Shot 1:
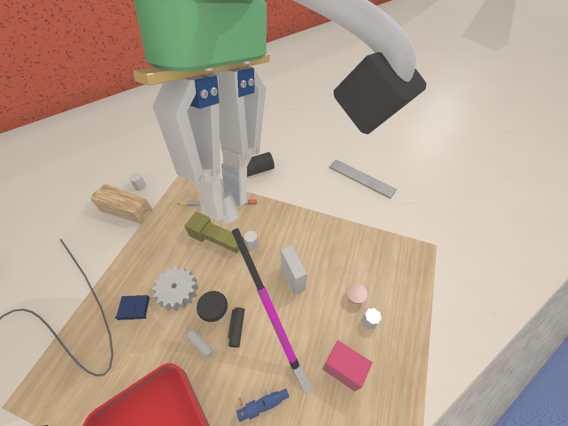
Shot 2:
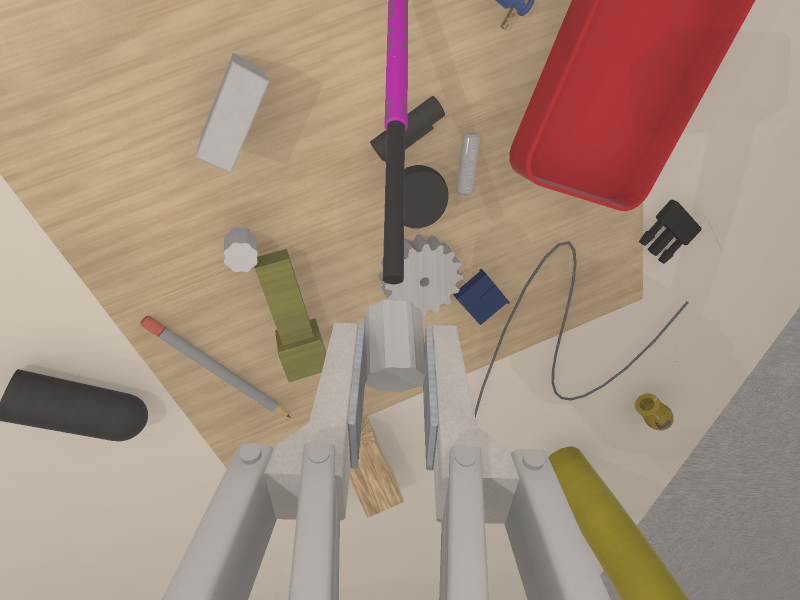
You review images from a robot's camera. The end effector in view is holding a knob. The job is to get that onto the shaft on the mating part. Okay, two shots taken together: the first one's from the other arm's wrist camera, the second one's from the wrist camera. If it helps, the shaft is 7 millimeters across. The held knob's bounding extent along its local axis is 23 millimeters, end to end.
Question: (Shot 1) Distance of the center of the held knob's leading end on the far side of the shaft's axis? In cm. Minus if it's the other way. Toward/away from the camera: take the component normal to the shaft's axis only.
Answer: 0.0
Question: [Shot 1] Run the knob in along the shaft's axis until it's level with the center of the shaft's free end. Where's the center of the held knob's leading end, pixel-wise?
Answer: [235, 230]
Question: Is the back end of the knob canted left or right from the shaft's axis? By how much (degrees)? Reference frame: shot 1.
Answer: 2° right
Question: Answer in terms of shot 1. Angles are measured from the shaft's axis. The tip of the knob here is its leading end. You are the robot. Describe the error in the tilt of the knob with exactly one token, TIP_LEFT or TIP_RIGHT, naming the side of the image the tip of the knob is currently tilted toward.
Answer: TIP_LEFT
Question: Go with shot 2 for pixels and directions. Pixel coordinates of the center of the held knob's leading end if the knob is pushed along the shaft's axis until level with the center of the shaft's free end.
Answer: [393, 279]
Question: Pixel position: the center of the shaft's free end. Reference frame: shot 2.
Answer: [393, 279]
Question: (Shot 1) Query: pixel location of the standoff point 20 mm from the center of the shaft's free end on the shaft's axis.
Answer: [226, 211]
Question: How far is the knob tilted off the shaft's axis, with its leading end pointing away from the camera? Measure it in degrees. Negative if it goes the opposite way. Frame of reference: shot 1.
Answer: 9
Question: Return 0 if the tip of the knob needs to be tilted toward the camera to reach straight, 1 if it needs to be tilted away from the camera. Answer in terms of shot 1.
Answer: 0
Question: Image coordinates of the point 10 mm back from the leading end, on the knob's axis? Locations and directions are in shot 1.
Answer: [226, 209]
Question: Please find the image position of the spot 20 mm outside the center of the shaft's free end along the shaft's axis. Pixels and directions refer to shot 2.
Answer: [392, 336]
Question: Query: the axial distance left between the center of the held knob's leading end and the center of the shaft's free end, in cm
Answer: 1.2
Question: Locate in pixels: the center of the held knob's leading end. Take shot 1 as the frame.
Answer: [229, 218]
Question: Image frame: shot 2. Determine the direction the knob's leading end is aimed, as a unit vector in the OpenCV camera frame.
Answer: [-0.05, -0.84, 0.54]
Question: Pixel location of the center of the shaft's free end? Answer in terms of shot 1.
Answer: [235, 230]
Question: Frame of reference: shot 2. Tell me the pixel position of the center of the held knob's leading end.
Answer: [392, 314]
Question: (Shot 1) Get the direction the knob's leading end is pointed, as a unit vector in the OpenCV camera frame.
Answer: [0.25, 0.85, 0.46]
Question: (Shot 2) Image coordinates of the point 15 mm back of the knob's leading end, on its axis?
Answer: [394, 356]
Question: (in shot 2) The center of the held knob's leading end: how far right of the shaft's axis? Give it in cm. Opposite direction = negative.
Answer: 0.0
